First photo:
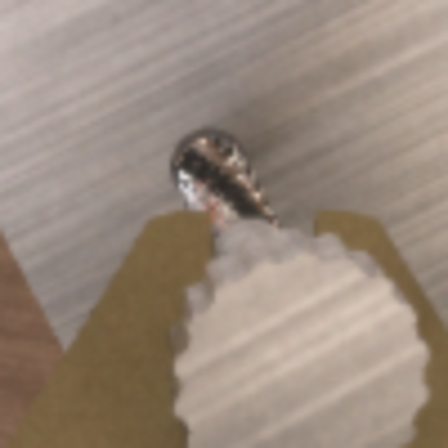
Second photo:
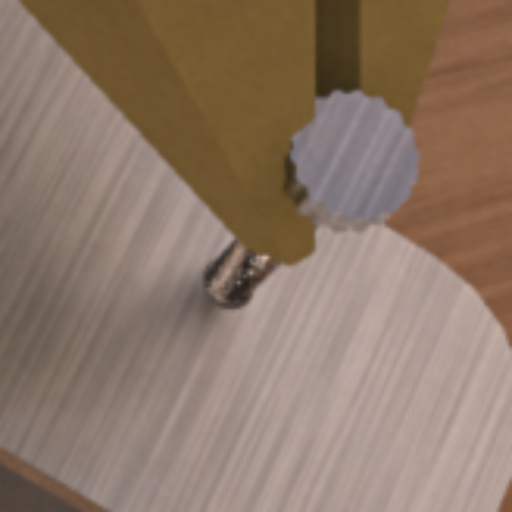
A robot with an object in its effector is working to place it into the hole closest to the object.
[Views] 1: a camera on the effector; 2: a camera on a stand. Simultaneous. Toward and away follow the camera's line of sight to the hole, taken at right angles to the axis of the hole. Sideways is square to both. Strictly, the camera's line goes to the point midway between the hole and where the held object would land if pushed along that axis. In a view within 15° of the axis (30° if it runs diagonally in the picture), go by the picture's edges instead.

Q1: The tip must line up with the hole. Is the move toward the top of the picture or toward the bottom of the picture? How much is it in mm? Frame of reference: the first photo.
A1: 0.2 mm up
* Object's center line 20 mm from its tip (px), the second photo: (290, 219)
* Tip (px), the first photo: (210, 170)
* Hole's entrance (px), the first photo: (209, 166)
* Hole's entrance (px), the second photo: (228, 283)
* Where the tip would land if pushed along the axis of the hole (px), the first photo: (210, 168)
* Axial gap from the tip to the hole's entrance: 0.5 mm
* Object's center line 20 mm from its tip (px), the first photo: (248, 257)
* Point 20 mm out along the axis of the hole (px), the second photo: (313, 207)
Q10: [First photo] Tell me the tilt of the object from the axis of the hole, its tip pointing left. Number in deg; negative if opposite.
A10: 8
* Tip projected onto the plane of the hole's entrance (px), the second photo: (226, 282)
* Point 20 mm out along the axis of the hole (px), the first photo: (197, 253)
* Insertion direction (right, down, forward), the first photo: [0.00, -0.07, 1.00]
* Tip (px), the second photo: (228, 280)
